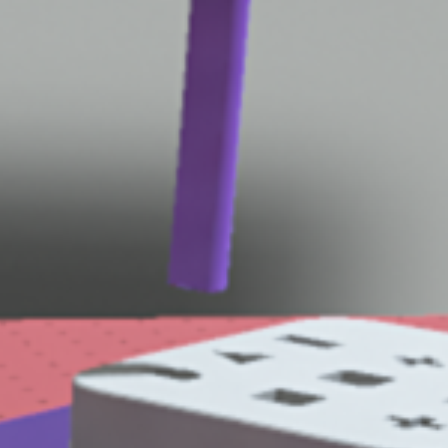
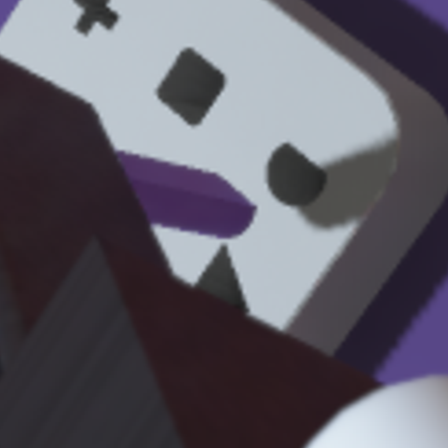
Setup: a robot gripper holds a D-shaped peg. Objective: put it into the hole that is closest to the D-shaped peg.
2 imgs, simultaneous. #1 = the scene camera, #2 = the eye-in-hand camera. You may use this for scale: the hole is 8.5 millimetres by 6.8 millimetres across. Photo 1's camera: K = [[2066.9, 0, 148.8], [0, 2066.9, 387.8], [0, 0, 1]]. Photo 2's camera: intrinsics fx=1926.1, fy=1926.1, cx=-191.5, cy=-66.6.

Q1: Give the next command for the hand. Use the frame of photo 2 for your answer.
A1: Move the D-shaped peg 5.5 mm toward the top of the picture and 2.2 mm to the near side. Then guide it straight in.
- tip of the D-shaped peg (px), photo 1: [196, 287]
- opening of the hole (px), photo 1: [171, 374]
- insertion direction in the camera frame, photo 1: [-0.05, 0.98, 0.21]
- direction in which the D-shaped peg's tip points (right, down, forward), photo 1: [-0.07, 0.97, 0.24]
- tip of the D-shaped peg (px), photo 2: [228, 205]
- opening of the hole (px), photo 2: [296, 173]
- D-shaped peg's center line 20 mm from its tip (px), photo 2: [137, 185]
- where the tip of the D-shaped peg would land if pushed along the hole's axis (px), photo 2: [273, 213]
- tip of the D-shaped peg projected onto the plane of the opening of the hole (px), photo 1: [192, 367]
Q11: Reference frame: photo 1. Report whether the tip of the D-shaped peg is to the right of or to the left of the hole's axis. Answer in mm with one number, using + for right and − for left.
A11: +2.9
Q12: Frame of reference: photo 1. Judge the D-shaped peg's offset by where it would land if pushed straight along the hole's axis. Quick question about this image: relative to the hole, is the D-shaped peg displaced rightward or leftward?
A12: It's displaced rightward.
